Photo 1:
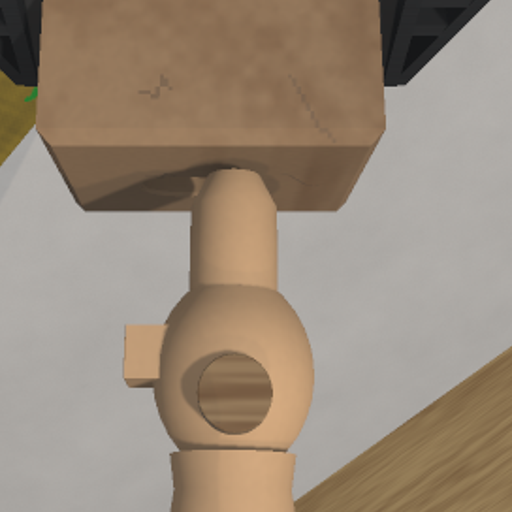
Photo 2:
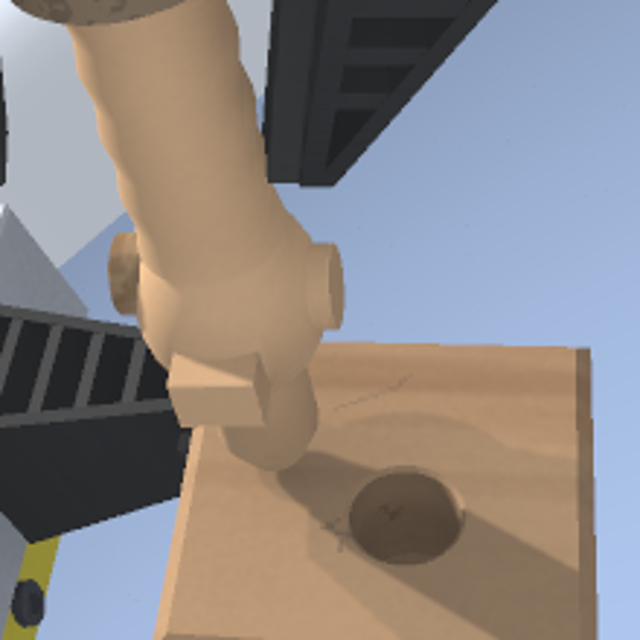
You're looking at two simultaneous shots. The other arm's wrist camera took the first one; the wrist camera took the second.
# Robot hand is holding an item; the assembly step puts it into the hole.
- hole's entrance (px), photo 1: [183, 186]
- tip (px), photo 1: [234, 176]
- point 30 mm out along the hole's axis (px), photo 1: [180, 504]
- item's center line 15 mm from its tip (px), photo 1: [233, 341]
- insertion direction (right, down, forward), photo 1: [0.00, -0.93, 0.36]
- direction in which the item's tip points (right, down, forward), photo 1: [0.01, -0.90, 0.43]
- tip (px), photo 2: [275, 445]
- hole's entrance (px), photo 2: [404, 514]
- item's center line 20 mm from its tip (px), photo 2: [224, 272]
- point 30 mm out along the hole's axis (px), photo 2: [375, 233]
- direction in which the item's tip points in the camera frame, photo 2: [0.23, 0.74, 0.63]
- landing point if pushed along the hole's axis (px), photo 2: [277, 456]
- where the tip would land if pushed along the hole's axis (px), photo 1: [233, 162]
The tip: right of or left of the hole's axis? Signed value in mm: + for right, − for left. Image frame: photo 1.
4.9
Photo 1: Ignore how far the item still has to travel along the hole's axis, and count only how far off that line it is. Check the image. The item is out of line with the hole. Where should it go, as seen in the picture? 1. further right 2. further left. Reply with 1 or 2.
2
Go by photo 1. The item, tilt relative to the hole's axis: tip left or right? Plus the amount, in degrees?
0.7° right
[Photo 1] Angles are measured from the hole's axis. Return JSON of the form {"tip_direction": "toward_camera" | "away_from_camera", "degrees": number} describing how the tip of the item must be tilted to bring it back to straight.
{"tip_direction": "toward_camera", "degrees": 4.2}
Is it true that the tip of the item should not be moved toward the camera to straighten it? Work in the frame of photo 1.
No
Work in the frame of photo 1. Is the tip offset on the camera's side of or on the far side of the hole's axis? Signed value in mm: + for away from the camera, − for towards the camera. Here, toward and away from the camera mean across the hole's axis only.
-10.3
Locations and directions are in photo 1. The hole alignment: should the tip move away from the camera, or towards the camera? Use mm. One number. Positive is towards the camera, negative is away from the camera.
-10.3
